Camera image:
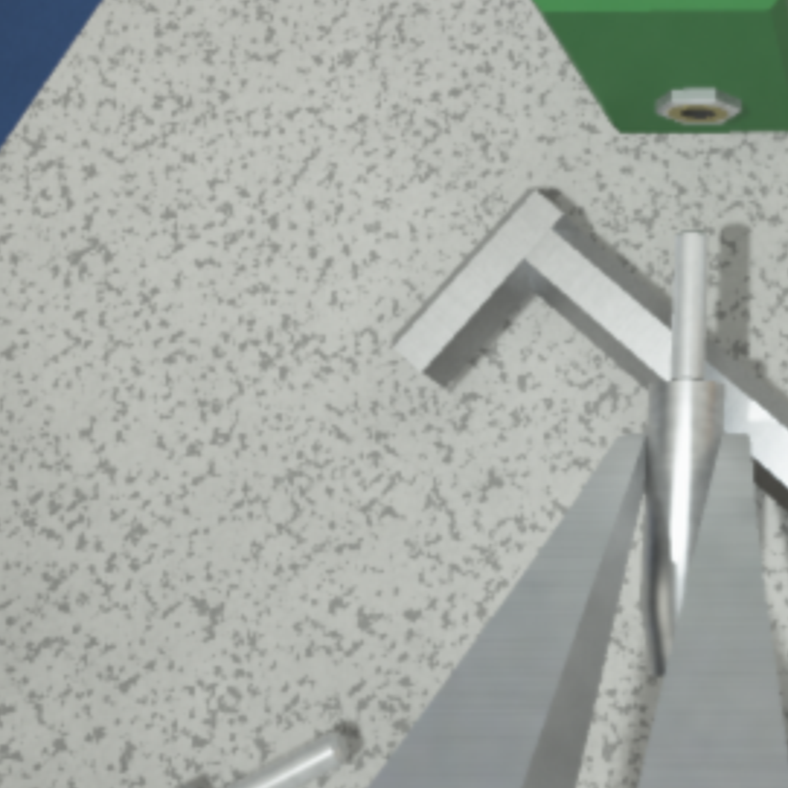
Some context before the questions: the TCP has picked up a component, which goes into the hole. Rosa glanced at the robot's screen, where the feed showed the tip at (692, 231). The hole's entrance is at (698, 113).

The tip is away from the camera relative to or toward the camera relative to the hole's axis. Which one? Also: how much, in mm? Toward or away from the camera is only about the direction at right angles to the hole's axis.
2.6 mm toward
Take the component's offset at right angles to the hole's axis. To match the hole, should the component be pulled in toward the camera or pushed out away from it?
Pushed out
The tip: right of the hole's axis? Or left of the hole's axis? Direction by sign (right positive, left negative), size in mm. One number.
-0.2
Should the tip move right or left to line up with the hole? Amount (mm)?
0.2 mm right
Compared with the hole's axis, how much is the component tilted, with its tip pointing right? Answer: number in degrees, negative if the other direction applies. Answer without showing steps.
0
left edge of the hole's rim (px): (680, 113)
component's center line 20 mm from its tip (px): (686, 402)
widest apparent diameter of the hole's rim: 36 px
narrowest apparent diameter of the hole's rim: 10 px
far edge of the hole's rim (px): (698, 118)
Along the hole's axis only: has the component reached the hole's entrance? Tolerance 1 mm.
no
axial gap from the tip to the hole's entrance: 15.6 mm
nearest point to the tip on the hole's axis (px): (694, 236)
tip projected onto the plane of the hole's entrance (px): (696, 107)
